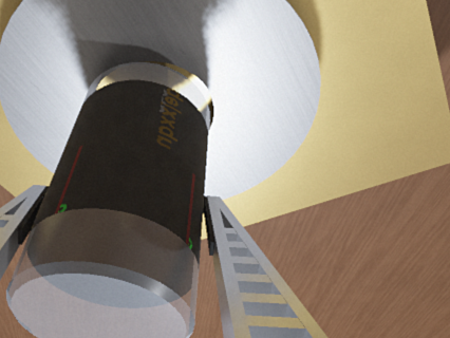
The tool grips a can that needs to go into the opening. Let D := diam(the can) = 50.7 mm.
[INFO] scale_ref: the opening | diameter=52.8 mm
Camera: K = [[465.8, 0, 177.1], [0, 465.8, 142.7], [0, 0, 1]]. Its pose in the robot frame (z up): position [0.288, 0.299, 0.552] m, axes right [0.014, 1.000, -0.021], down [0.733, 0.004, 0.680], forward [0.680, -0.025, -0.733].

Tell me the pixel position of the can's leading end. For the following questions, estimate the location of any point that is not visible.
[147, 113]
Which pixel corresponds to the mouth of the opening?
[153, 113]
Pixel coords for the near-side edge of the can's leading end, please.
[152, 64]
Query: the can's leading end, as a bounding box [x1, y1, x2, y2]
[90, 64, 204, 154]
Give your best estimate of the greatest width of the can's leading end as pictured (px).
115 px
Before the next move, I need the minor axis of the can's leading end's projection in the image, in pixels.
88 px
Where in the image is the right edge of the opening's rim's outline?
[213, 119]
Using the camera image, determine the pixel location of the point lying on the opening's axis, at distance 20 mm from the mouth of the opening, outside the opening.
[150, 145]
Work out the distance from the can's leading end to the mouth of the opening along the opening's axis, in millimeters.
8.8 mm
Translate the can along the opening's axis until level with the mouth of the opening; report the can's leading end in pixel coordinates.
[149, 99]
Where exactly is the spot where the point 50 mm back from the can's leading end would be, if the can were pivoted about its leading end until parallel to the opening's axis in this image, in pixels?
[137, 209]
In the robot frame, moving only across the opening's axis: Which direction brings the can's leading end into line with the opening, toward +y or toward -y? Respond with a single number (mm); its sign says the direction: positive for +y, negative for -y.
1.3
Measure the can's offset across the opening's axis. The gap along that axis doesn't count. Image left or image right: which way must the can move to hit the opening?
Image right
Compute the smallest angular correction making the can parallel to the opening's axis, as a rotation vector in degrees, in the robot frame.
[-4, 0, 0]
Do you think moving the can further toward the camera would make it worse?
Yes
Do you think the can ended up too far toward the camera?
Yes
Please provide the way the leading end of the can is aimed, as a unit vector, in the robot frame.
[0.01, 0.08, -1.00]
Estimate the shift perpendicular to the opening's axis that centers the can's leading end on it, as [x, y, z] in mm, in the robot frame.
[7.4, 1.3, 0.0]
